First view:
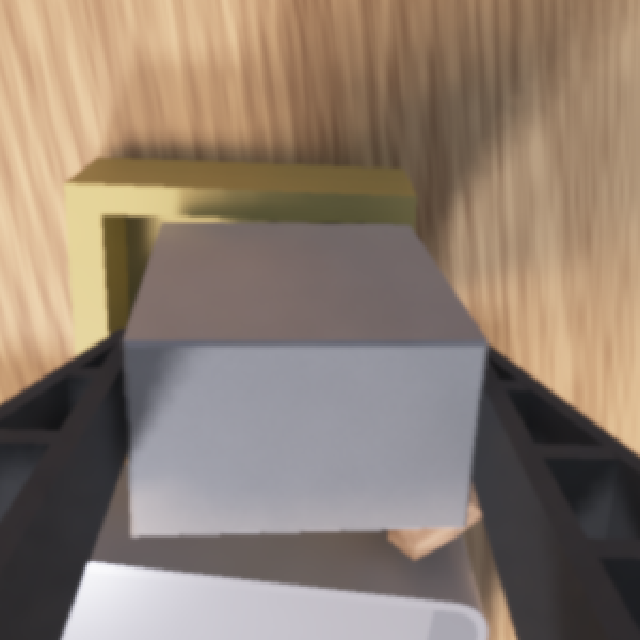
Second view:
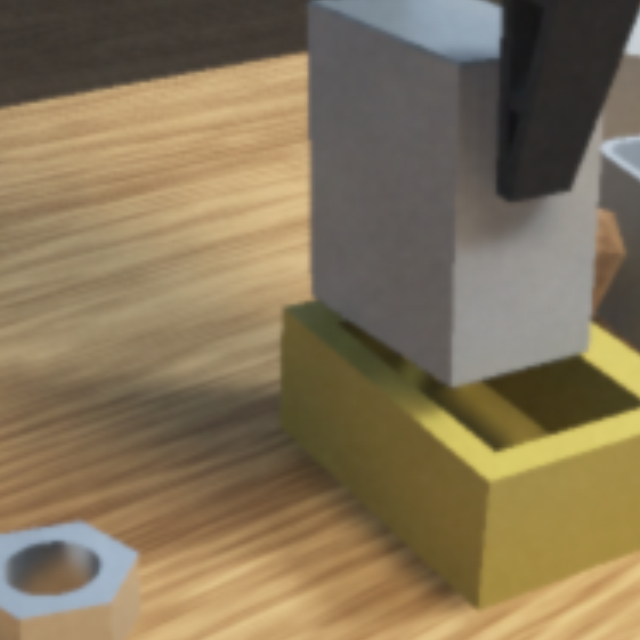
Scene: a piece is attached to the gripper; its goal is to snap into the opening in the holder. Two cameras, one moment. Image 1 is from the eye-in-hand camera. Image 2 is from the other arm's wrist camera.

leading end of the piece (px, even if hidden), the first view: (285, 293)
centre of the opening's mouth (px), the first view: (233, 298)
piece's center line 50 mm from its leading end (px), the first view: (300, 398)
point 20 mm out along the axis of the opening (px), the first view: (224, 333)
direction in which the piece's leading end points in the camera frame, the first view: [-0.10, -0.34, 0.94]
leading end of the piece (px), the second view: (446, 325)
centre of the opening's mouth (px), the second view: (490, 363)
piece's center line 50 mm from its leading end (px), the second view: (451, 92)
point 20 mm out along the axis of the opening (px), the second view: (498, 276)
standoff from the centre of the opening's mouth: 3.9 mm
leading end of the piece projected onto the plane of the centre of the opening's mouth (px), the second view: (445, 341)
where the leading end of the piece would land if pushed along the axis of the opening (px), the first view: (286, 287)

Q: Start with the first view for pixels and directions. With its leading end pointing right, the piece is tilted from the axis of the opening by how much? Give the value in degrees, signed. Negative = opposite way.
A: -5

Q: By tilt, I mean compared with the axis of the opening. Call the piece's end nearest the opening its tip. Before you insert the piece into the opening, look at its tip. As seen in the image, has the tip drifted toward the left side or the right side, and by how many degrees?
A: The left side, 5 degrees

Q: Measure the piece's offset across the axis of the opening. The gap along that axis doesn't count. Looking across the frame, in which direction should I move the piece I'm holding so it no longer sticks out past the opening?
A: To the left.

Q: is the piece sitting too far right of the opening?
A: yes

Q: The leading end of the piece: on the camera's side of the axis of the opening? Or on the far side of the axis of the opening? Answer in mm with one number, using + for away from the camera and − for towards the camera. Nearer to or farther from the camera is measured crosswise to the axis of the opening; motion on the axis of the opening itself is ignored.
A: -4.9

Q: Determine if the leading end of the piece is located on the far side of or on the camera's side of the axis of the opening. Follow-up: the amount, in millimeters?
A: camera's side, 4.9 mm

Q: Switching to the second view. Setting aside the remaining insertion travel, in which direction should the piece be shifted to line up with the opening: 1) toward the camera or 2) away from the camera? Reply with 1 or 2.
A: 1

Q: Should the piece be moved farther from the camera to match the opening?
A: No

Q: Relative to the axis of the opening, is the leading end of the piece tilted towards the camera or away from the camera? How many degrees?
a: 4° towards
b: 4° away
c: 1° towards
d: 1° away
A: a

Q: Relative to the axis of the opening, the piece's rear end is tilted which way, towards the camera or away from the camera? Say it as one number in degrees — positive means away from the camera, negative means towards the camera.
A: 4
